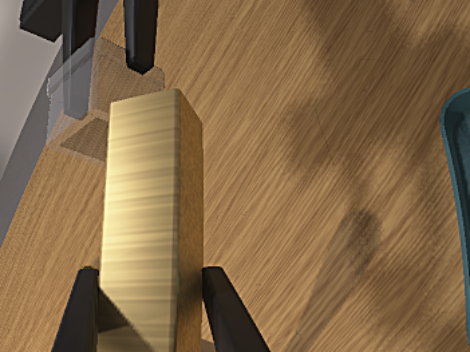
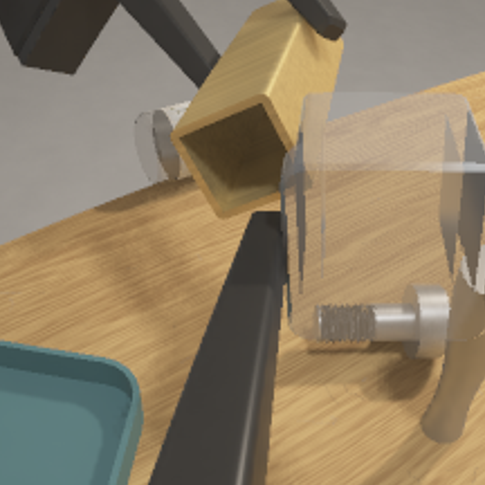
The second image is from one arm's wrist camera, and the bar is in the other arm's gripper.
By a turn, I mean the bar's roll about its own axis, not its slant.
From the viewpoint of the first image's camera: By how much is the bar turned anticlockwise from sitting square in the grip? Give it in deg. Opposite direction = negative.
27
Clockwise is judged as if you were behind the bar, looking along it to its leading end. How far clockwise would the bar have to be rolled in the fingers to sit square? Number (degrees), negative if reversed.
27
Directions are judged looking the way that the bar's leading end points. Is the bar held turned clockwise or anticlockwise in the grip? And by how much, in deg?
anticlockwise, 27°
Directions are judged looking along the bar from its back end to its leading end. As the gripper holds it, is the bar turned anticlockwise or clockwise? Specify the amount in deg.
anticlockwise, 27°
